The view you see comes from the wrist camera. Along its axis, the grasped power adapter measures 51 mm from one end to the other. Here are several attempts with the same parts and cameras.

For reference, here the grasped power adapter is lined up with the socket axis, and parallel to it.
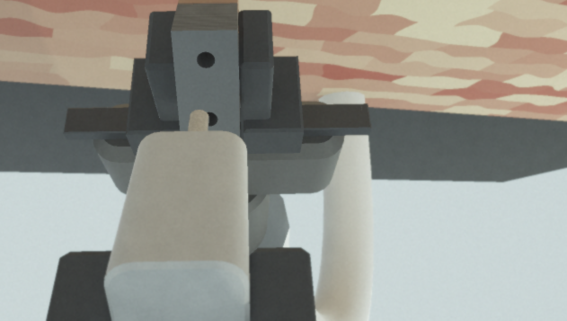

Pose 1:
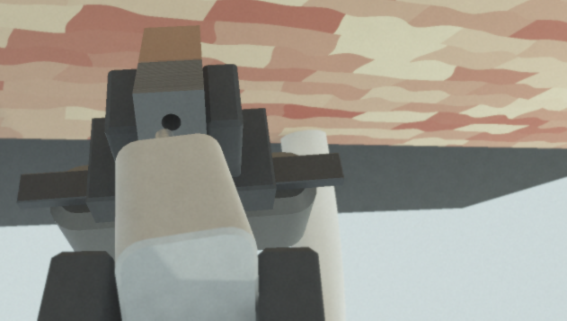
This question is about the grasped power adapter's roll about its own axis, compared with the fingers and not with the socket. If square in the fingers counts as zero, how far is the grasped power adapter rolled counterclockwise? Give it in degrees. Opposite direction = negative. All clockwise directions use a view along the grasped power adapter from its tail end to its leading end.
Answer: 1

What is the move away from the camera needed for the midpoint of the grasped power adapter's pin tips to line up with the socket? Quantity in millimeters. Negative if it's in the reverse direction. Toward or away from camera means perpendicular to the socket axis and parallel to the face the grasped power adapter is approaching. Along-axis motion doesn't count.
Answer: 2.0

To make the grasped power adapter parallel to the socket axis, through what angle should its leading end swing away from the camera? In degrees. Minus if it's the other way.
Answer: -6

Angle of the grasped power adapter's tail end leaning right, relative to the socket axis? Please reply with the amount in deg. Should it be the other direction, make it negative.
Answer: 6

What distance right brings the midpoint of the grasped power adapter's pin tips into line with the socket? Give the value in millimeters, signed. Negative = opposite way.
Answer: 1.4

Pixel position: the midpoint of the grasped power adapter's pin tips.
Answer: [167, 172]

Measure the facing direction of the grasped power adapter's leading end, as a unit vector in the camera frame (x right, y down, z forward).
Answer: [-0.22, -0.38, 0.90]

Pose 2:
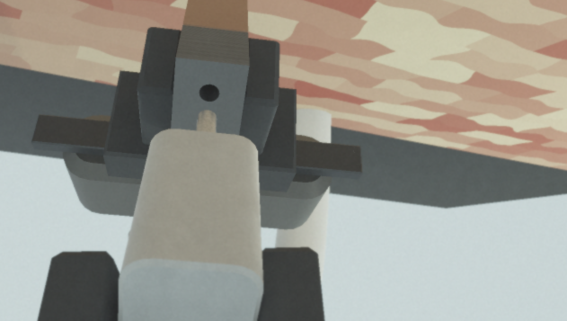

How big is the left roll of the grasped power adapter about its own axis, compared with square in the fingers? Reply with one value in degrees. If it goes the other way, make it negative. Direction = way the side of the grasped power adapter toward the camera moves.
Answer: -8

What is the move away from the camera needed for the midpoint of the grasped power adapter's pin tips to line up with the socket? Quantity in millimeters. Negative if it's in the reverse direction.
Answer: -0.1

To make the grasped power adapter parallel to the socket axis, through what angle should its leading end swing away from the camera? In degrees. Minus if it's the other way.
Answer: 0

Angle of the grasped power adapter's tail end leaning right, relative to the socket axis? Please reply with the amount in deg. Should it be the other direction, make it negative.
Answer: 0

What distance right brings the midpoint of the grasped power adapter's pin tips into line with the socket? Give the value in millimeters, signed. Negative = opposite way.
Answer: 0.0

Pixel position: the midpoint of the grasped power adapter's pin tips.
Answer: [203, 150]

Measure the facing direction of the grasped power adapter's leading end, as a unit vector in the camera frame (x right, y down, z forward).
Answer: [-0.02, -0.53, 0.85]

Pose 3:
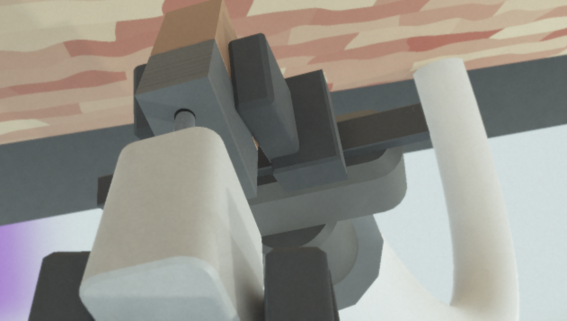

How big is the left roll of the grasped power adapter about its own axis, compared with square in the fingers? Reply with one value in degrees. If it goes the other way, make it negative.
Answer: 16

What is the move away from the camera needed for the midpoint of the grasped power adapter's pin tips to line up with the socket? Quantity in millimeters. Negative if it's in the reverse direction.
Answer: 0.1

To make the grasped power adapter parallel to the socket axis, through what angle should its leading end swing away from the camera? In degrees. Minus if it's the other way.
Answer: -1

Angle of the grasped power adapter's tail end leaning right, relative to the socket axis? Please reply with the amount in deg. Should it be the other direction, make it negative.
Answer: 2

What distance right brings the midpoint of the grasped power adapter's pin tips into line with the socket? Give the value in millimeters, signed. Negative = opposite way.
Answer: -0.1

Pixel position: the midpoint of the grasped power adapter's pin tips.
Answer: [199, 150]

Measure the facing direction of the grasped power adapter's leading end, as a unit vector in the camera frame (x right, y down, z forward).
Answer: [-0.02, -0.53, 0.84]

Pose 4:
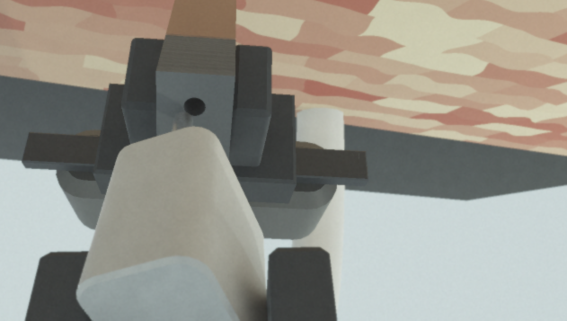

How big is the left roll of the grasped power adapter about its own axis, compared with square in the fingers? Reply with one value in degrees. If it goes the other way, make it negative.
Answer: 19

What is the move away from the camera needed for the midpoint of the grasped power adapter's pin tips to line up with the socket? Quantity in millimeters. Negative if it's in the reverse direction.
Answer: -1.5

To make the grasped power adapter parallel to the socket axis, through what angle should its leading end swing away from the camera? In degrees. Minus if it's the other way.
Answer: 0

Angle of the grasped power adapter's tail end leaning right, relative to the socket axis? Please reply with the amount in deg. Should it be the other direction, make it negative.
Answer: 0

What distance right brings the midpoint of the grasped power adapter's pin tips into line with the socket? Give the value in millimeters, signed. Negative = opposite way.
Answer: -1.6

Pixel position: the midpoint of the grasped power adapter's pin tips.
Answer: [199, 150]

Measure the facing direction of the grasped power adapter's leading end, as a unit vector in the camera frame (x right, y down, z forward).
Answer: [-0.02, -0.53, 0.84]

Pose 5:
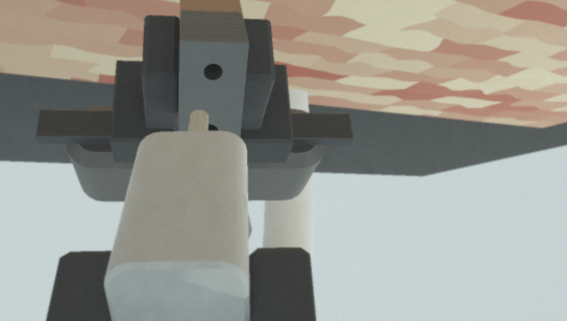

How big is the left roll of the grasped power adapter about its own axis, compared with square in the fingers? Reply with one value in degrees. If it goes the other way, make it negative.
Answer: 0

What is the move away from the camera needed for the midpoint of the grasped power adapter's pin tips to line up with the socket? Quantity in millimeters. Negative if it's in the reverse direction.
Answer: 0.5

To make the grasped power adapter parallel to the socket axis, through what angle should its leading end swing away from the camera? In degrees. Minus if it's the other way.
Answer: -1

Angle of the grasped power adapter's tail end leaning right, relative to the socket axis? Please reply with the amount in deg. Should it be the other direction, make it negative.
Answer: -5

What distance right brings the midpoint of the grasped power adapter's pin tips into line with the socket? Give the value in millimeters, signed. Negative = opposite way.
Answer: 3.1

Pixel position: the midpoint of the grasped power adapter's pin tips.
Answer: [201, 150]

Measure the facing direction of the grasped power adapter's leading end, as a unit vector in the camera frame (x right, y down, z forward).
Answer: [-0.02, -0.53, 0.84]

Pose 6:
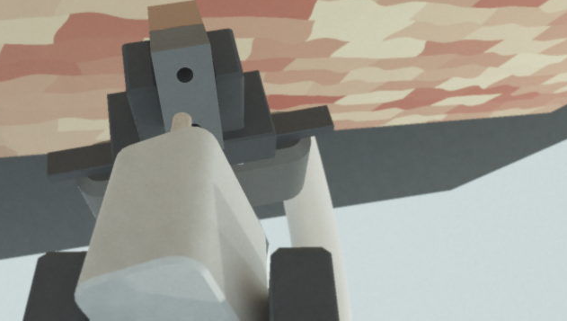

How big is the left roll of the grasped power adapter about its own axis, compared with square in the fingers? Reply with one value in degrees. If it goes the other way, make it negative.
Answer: 21

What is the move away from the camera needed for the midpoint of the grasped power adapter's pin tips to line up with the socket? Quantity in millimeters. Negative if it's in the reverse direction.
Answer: 7.4

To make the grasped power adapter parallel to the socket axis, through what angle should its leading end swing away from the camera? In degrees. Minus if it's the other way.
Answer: 4

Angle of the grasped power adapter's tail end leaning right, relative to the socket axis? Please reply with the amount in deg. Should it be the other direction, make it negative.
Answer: -10

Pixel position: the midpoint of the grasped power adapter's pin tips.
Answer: [199, 150]

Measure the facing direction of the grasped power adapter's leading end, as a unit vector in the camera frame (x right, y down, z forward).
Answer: [-0.02, -0.53, 0.84]

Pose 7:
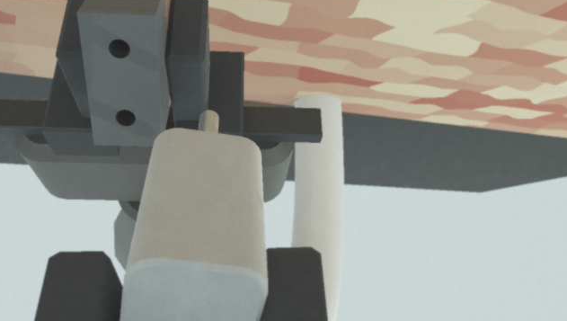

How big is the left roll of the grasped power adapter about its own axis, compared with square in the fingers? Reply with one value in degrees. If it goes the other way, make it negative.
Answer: -11

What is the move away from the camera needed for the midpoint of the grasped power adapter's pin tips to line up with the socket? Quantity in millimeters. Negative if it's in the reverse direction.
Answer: -6.6

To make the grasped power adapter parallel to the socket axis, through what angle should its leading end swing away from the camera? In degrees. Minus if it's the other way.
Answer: 0

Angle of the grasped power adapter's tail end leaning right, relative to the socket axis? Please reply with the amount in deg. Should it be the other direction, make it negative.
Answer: 0

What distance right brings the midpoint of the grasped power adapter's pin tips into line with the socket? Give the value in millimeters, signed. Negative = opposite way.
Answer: -21.7

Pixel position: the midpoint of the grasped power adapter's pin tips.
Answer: [203, 150]

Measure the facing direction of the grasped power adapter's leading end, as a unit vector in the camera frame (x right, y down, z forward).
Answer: [-0.02, -0.53, 0.84]
